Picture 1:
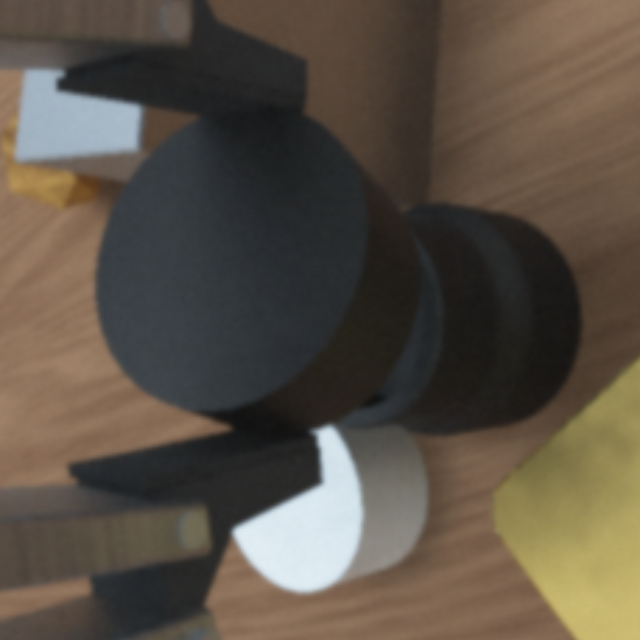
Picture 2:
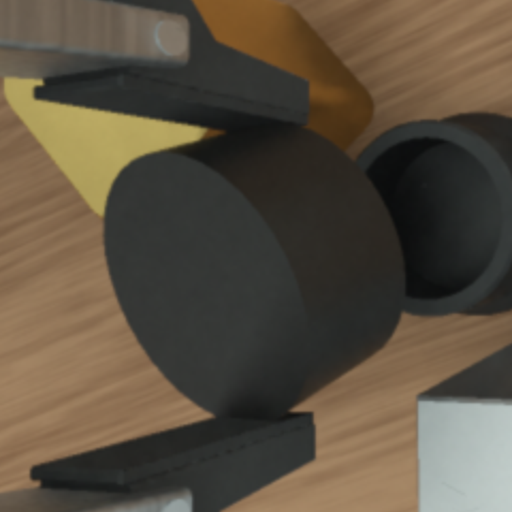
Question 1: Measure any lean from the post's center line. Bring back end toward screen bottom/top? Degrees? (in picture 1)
Toward screen bottom, 16°
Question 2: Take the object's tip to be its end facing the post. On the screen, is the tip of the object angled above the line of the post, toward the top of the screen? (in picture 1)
No
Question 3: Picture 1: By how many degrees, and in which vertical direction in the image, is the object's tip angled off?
16° down
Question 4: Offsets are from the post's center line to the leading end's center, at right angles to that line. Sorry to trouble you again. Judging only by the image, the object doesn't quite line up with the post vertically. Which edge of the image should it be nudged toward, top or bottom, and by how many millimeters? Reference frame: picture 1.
Bottom, 3.5 mm
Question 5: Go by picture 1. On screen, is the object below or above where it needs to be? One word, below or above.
above
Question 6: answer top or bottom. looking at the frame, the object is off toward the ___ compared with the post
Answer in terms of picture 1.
top
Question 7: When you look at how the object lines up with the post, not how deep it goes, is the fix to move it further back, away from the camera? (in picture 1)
Yes
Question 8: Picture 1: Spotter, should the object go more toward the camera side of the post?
No
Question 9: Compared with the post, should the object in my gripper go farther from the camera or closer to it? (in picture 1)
It should go farther from the camera.
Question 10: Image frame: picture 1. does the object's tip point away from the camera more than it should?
yes
